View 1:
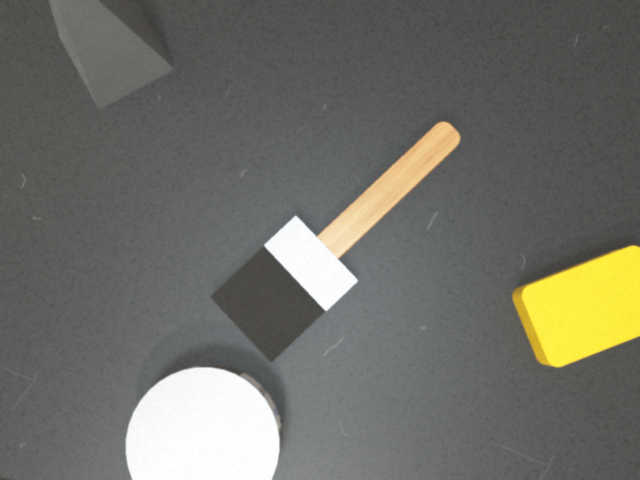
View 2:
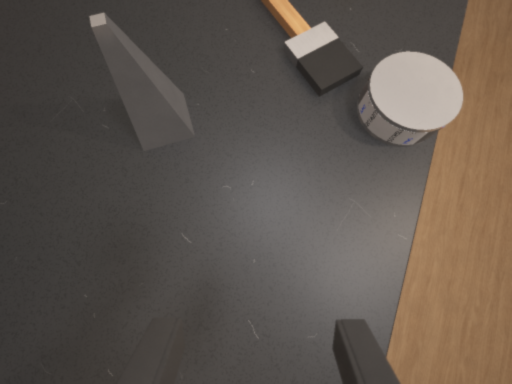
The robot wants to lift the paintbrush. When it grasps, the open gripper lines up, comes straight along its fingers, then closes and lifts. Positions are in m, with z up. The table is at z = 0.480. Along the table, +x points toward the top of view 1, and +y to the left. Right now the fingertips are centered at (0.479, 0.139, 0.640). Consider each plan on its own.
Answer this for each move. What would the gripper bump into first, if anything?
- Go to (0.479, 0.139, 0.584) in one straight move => Nothing
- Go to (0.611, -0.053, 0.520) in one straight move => The solid steel pyramid
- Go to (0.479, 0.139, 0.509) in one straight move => Nothing
